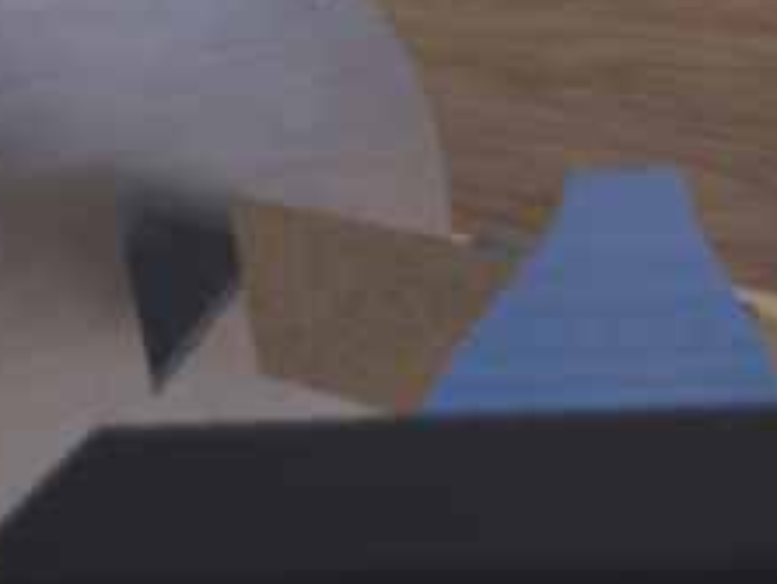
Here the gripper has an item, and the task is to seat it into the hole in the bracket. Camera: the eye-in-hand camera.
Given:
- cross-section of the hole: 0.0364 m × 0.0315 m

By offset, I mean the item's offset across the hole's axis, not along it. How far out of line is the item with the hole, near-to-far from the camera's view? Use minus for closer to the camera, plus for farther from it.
+8.1 mm

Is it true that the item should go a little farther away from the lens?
No

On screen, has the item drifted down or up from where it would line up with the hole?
Up
